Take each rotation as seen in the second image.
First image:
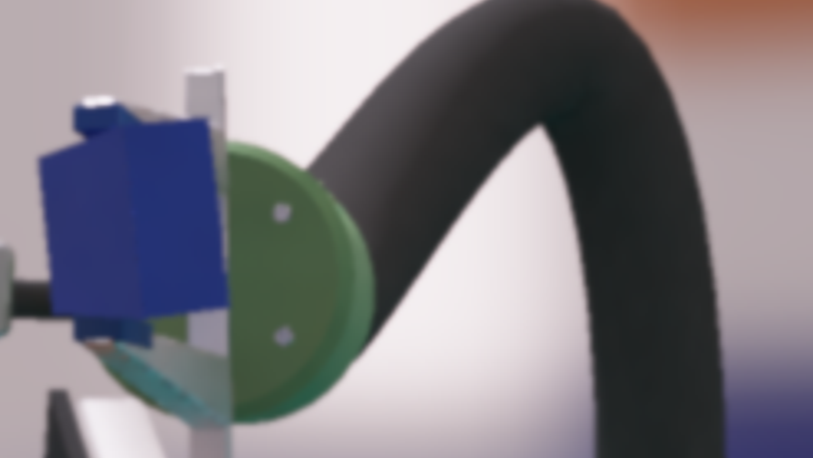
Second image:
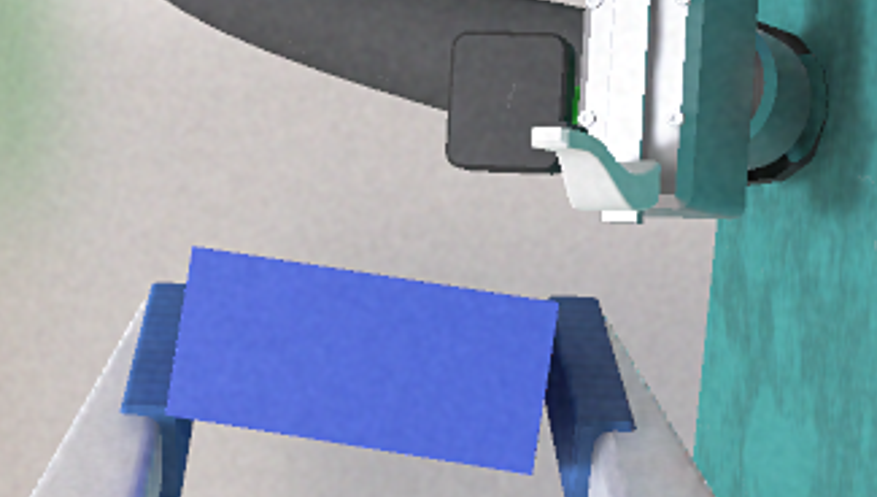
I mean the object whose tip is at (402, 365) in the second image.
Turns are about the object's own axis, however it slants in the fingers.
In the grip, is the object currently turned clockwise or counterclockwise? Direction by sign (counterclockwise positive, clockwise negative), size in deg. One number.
-7
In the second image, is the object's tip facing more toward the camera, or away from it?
Away
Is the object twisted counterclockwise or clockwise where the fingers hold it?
Clockwise
